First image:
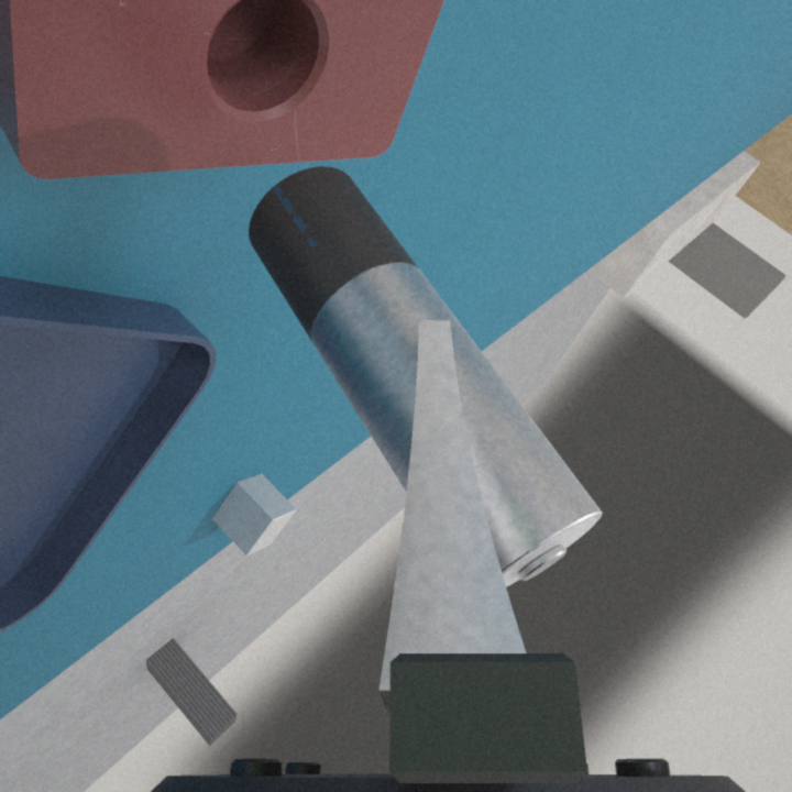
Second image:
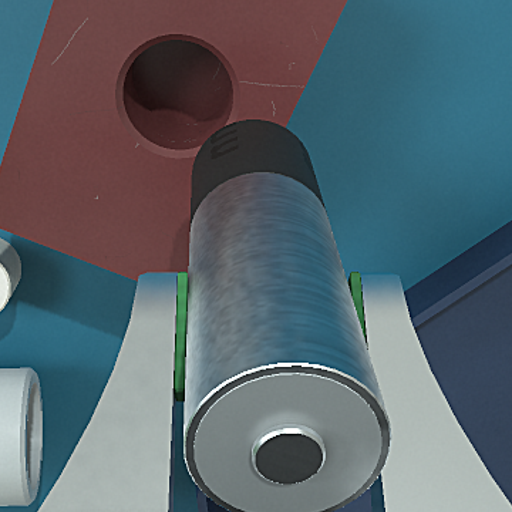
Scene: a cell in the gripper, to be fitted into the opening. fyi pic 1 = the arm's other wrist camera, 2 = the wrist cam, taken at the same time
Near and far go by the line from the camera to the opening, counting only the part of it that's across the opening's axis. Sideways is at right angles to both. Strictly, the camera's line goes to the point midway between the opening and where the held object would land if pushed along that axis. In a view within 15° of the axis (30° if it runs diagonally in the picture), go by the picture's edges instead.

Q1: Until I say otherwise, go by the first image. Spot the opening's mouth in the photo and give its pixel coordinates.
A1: (268, 59)

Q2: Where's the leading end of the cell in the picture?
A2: (303, 215)

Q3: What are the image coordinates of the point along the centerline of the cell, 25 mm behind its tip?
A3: (374, 318)

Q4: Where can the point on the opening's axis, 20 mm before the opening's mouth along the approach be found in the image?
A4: (326, 126)

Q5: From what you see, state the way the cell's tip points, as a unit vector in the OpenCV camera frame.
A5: [-0.51, -0.77, 0.39]

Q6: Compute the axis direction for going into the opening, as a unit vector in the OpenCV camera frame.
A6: [-0.54, -0.74, 0.40]

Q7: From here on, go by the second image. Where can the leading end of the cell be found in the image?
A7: (252, 177)

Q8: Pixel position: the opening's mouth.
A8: (177, 98)

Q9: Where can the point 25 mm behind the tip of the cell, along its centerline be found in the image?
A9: (260, 243)

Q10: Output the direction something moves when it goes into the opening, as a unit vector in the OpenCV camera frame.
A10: [0.00, -0.49, 0.87]

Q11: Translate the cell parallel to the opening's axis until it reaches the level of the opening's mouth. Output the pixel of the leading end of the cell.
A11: (249, 137)

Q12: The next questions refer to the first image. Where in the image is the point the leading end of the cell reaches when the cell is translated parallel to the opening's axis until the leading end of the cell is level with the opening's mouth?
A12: (245, 140)

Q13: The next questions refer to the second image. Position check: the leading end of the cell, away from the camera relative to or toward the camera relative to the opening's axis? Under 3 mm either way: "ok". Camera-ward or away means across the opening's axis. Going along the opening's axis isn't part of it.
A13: Away

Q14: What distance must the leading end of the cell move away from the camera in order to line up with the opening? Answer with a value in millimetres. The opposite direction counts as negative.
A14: -6.9

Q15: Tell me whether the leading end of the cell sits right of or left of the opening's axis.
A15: Right

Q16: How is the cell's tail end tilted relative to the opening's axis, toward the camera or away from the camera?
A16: Away

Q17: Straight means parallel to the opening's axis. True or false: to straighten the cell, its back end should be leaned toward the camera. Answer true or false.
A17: true

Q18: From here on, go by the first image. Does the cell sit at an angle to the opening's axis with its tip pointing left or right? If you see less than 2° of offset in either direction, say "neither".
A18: Right

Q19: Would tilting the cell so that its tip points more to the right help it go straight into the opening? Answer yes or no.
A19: no

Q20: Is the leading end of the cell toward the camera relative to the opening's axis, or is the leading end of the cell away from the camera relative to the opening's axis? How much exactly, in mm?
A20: Away, 9.9 mm
